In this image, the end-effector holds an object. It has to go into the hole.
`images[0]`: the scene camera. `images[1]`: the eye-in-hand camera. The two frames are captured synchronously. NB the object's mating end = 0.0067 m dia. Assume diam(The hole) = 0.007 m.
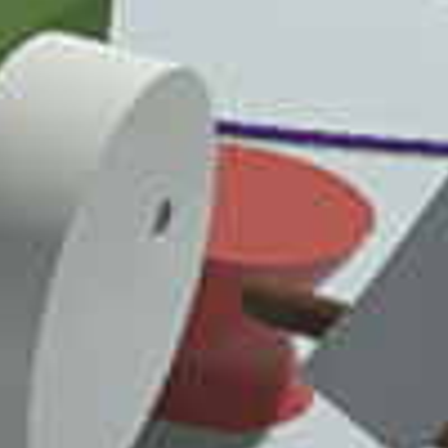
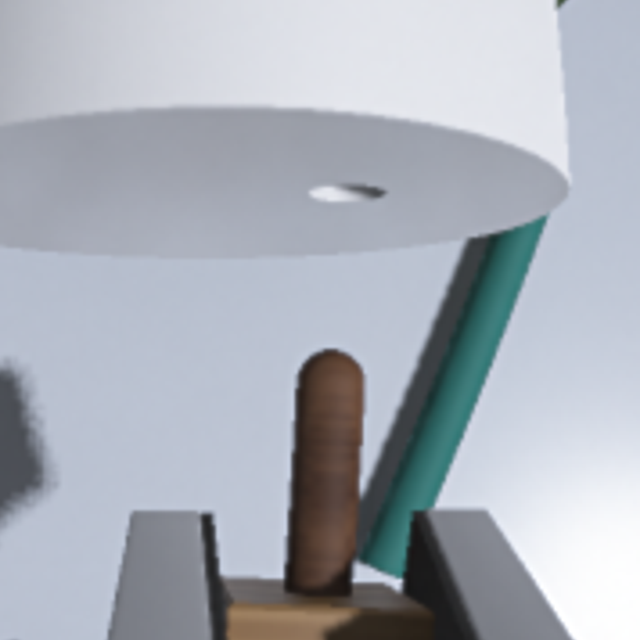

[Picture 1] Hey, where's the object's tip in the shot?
(241, 293)

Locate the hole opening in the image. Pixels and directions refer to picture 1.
(162, 222)

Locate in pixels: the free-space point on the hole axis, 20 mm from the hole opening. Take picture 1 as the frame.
(290, 258)

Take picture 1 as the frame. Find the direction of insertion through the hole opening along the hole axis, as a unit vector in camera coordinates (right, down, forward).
[-0.88, -0.27, 0.39]

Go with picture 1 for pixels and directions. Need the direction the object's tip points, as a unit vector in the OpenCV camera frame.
[-0.85, -0.30, 0.43]

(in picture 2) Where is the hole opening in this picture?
(348, 193)

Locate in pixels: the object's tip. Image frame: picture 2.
(332, 349)

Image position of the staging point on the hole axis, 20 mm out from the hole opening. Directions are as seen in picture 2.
(351, 414)

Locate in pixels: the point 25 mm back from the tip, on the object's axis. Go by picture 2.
(316, 609)

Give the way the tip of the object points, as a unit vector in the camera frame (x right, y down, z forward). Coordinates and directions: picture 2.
[0.06, -1.00, 0.00]

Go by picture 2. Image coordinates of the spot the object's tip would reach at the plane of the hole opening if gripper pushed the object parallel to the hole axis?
(330, 209)

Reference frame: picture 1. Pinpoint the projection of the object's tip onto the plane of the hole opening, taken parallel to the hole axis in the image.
(155, 268)

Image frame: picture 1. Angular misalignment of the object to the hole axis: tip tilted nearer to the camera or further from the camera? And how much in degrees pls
Further, 3 degrees

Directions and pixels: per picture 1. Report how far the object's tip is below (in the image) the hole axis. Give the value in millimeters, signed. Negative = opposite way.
6.8

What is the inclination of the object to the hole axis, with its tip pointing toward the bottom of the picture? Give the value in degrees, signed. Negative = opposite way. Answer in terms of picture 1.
-2

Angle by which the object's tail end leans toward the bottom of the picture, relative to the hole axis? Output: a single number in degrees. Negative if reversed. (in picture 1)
2

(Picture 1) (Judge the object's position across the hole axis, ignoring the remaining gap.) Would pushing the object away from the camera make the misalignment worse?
Yes
